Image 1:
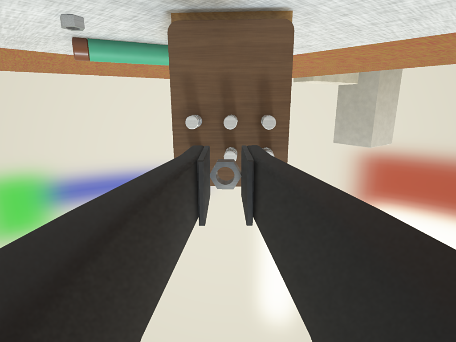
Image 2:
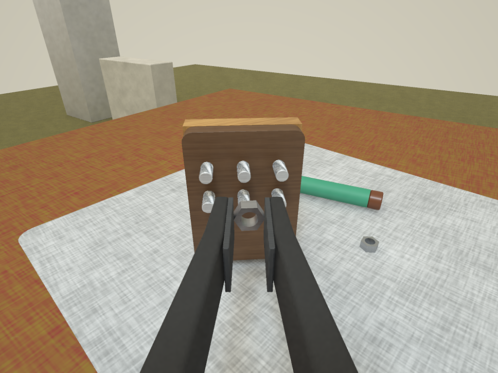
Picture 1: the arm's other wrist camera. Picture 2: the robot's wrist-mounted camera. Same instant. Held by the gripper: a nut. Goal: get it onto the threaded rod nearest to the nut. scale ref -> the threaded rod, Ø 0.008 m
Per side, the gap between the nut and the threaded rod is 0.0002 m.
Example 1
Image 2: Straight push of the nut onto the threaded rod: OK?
Yes. It's lined up and straight, so slide it straight on.
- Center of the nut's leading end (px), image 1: (226,172)
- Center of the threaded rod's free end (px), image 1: (230,157)
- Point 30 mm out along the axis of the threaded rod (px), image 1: (227,169)
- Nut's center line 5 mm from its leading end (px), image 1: (225,174)
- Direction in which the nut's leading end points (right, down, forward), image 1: [0.06, -0.25, 0.97]
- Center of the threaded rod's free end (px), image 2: (244,177)
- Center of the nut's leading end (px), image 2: (248,211)
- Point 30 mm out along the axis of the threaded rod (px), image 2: (247,204)
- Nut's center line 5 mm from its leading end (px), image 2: (249,217)
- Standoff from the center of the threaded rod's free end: 35.9 mm
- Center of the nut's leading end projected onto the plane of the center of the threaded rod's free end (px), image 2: (244,177)
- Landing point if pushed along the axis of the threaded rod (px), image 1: (230,157)
